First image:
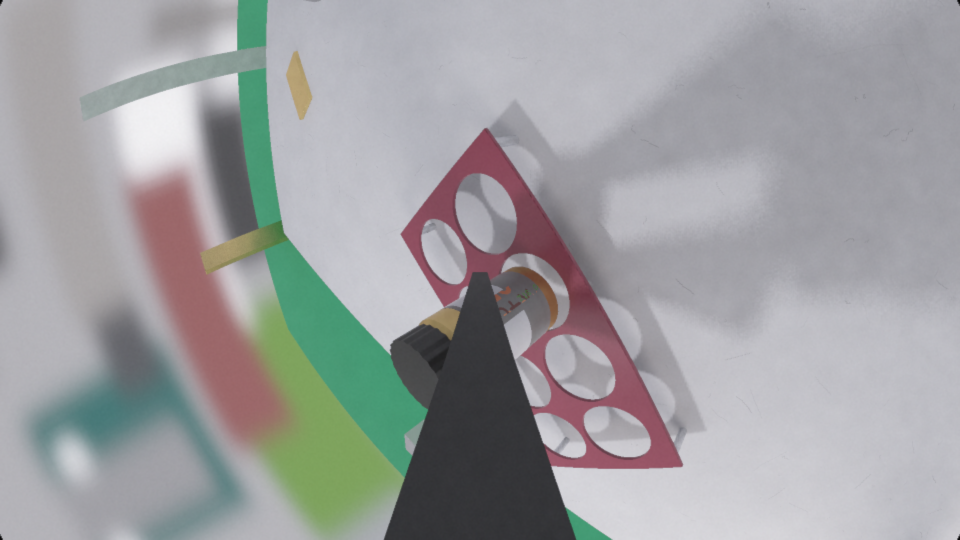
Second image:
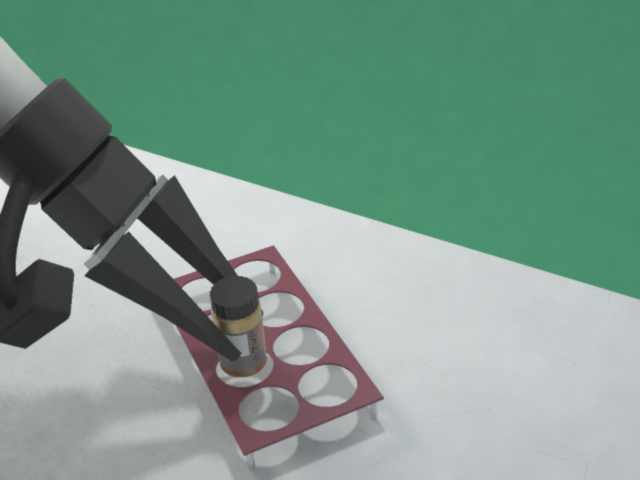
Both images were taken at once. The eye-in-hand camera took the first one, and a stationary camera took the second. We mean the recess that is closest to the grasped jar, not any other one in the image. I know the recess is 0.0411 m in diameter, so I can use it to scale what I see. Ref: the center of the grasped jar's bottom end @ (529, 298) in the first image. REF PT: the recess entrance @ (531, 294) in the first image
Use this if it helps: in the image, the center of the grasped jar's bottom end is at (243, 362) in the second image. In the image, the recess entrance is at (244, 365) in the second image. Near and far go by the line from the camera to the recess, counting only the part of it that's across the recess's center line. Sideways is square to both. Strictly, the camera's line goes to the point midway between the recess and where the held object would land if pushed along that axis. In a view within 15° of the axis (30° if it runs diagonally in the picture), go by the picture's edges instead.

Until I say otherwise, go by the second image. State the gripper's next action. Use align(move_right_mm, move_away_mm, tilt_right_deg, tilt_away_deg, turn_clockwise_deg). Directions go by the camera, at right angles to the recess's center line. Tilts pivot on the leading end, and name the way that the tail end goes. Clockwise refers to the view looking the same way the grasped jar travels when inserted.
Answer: align(0.4, -1.0, 0, 0, 0)
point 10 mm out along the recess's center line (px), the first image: (519, 303)
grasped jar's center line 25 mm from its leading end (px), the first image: (495, 323)
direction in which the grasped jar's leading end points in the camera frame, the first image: [0.67, -0.37, 0.64]
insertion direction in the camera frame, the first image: [0.67, -0.38, 0.64]
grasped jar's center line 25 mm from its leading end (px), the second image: (240, 336)
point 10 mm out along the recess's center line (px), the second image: (243, 355)
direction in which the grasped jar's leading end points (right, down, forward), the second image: [0.05, 0.78, 0.62]
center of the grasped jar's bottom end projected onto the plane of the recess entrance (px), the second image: (244, 364)
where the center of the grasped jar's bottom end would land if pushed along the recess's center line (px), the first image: (532, 295)
